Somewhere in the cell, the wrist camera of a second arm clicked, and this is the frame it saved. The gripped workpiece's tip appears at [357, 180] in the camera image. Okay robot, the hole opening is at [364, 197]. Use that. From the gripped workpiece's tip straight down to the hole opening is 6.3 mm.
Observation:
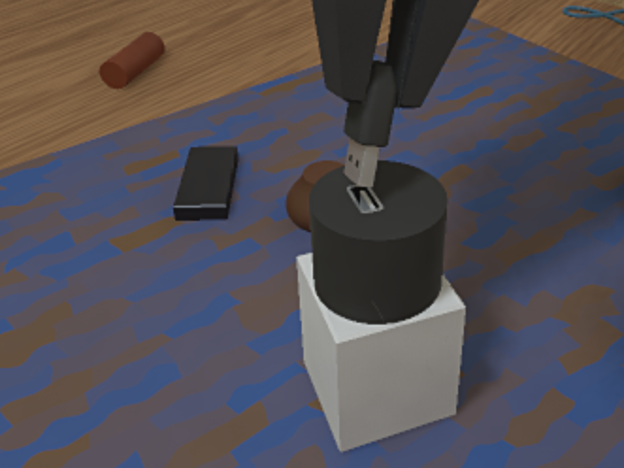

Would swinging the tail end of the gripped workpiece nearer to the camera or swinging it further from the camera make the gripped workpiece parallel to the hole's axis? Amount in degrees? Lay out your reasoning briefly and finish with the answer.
If it were straight, the gripped workpiece would be seen about 56° from end-on
It's seen about 75° from end-on
Its tail end leans 75 - 56 = 19° further from the camera, so its tip points nearer to the camera
=> 19° nearer

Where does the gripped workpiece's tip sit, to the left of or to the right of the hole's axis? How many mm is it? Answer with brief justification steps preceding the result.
Tip at [357, 180], hole at [364, 197]
Gap along the axis ≈ 6.3 mm
Pushed straight in, it lands at [358, 198]
Its miss has a component of 6.4 px to the left
Scale that way ≈ 3.49 px/mm
Offset = 6.4 / 3.49 = 1.8 mm
=> 1.8 mm left

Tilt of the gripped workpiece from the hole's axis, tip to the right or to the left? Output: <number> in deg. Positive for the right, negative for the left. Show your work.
Tip at [357, 180]
30 mm back along its center line: [376, 75]
If it were straight, that would be at [356, 84]
The difference has a component of 19.7 px to the right
At about 3.77 px/mm, that's 19.7 / 3.77 = 5.2 mm
Its tail end leans asin(5.2 / 30) = 10° that way, so its tip points to the left
=> -10

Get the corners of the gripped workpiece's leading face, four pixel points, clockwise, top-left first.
[343, 173], [357, 174], [373, 187], [358, 187]

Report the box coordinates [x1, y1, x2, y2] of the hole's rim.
[349, 184, 380, 211]

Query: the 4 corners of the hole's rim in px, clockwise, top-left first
[349, 188], [365, 184], [380, 208], [363, 211]

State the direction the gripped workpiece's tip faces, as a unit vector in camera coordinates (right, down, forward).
[-0.18, 0.95, 0.26]

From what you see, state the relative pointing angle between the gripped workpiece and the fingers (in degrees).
0

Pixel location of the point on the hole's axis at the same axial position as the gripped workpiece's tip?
[364, 179]
